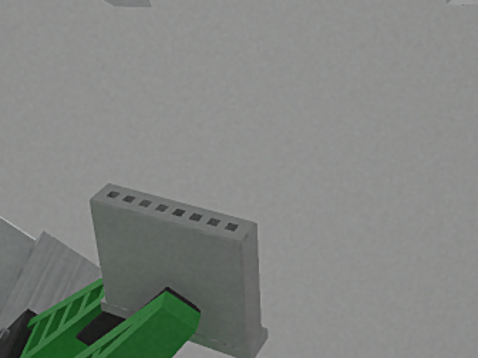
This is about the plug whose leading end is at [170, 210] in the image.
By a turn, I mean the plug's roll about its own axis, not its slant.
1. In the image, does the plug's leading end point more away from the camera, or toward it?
toward
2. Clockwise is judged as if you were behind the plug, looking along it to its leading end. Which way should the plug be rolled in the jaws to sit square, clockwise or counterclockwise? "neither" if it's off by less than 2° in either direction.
clockwise
